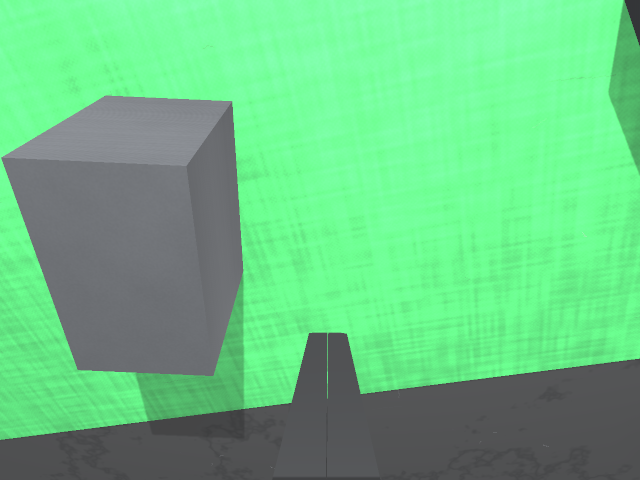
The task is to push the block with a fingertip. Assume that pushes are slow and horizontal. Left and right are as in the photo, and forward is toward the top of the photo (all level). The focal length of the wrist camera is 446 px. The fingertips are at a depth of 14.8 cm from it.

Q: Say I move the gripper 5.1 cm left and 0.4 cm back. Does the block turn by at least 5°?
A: Yes.

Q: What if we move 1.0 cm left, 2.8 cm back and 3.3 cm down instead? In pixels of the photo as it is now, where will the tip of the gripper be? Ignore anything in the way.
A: (304, 332)

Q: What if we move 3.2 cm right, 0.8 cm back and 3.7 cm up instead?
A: (446, 465)

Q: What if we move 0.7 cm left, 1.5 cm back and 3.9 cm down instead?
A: (312, 299)

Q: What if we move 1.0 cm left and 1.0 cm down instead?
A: (298, 321)

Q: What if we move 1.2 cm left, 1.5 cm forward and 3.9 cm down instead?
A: (296, 239)

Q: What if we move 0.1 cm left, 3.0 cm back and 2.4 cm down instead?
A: (326, 353)
